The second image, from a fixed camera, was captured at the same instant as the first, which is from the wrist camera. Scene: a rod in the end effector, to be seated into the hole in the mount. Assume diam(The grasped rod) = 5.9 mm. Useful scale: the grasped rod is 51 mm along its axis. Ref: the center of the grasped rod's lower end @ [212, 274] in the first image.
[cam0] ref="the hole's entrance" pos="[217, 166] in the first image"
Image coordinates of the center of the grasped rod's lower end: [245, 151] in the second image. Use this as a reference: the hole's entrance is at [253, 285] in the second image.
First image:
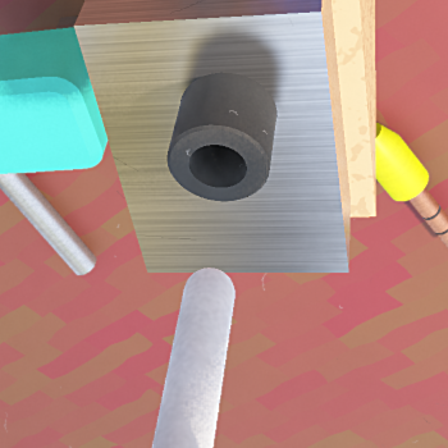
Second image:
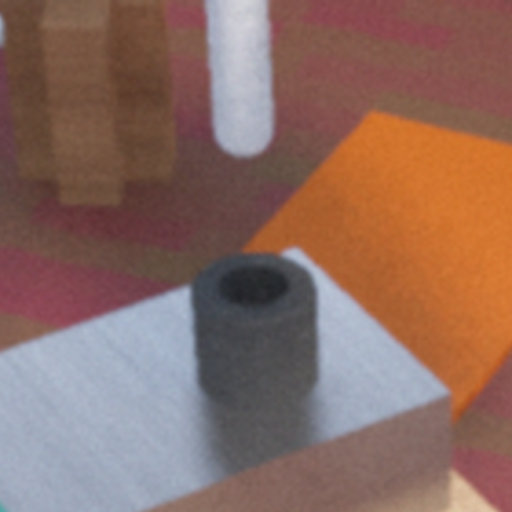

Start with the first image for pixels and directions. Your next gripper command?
Shift the rod 2 mm left. Then push it straight in.
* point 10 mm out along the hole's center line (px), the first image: [207, 222]
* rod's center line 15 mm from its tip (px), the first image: [193, 386]
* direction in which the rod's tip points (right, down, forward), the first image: [0.13, -0.61, 0.78]
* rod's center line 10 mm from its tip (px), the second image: [240, 62]
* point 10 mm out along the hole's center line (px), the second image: [248, 204]
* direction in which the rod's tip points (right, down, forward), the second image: [0.02, 0.70, 0.71]
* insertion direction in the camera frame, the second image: [0.02, 0.70, 0.71]
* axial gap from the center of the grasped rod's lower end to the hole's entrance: 17 mm
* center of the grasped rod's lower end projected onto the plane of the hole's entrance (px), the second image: [253, 295]
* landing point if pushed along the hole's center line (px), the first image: [230, 171]
